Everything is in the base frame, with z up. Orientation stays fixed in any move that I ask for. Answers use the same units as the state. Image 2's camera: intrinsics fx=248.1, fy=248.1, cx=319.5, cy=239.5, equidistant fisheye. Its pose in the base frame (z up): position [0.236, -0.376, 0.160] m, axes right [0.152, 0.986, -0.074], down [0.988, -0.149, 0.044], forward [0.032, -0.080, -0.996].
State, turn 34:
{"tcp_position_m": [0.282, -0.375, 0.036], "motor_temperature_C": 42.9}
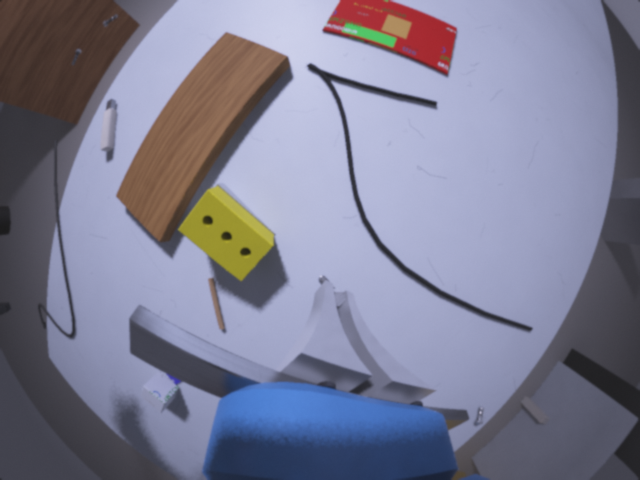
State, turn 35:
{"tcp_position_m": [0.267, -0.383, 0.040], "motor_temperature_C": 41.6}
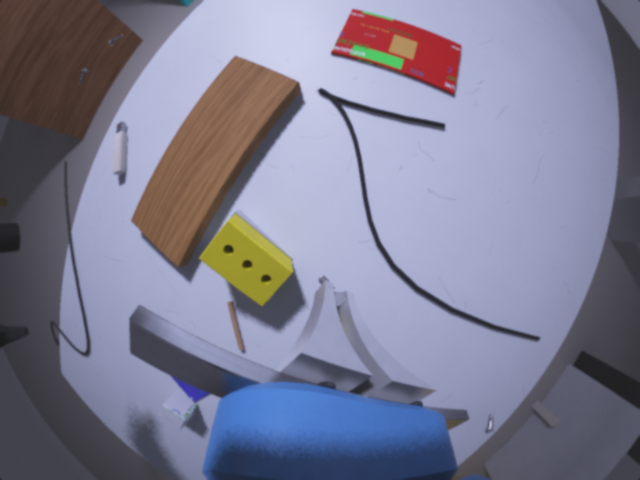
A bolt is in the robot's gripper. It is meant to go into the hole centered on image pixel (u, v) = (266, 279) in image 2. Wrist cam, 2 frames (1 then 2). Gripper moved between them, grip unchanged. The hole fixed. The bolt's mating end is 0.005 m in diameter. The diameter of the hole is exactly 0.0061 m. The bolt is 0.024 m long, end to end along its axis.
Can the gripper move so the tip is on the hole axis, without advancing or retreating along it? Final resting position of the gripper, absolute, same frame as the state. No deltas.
[0.265, -0.414, 0.047]
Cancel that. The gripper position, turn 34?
[0.282, -0.375, 0.036]
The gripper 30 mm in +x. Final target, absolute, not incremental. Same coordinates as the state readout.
[0.297, -0.383, 0.040]
